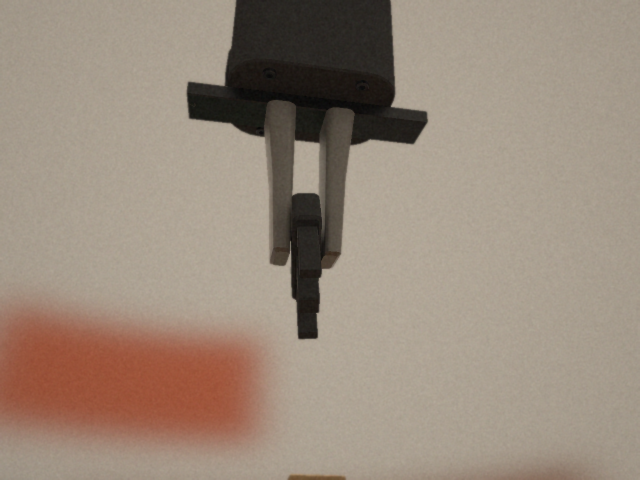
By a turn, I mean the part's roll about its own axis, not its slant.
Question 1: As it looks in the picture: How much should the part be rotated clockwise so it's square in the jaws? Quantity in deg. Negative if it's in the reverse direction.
+7

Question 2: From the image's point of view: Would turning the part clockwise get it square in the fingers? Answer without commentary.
Yes

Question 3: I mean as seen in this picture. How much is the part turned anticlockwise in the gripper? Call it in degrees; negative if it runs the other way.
+7

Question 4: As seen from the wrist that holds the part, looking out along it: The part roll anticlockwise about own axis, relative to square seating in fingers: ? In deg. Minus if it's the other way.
-7
